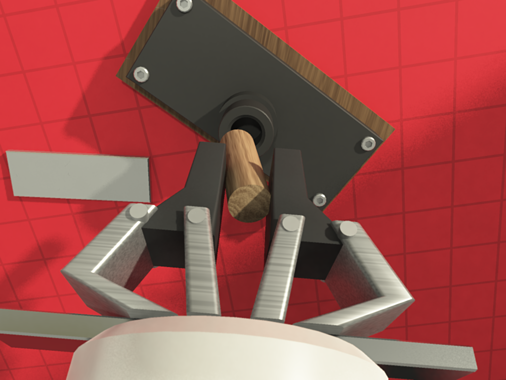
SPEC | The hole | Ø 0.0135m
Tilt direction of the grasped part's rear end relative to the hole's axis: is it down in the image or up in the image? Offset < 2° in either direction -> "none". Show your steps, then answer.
Leading end at x=236, y=145
30 mm back along its center line: x=245, y=183
If it were straight, that would be at x=231, y=172
The difference has a component of 11.7 px down in the image
At about 2.94 px/mm, that's 11.7 / 2.94 = 4.0 mm
Its rear end leans asin(4.0 / 30) = 8° that way, so its leading end points up in the image
Answer: down
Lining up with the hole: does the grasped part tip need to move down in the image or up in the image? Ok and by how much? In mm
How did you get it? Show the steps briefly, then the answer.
Leading end at x=236, y=145, hole at x=245, y=134
Gap along the axis ≈ 14.9 mm
Pushed straight in, it lands at x=238, y=135
Its miss has a component of 1.7 px down in the image
Scale that way ≈ 2.35 px/mm
Offset = 1.7 / 2.35 = 0.7 mm
Answer: 0.7 mm up
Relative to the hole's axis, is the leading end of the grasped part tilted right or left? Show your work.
Leading end at x=236, y=145
30 mm back along its center line: x=245, y=183
If it were straight, that would be at x=231, y=172
The difference has a component of 13.4 px right
At about 3.13 px/mm, that's 13.4 / 3.13 = 4.3 mm
Its rear end leans asin(4.3 / 30) = 8° that way, so its leading end points left
Answer: left
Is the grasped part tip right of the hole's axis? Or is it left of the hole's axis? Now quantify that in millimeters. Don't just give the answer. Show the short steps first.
Leading end at x=236, y=145, hole at x=245, y=134
Gap along the axis ≈ 14.9 mm
Pushed straight in, it lands at x=238, y=135
Its miss has a component of 7.2 px left
Scale that way ≈ 2.41 px/mm
Offset = 7.2 / 2.41 = 3.0 mm
Answer: 3.0 mm left
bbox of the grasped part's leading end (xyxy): [219, 129, 254, 161]
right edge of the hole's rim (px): x=262, y=134
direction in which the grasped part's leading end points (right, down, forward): [-0.12, -0.49, 0.86]
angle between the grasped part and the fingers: 28°
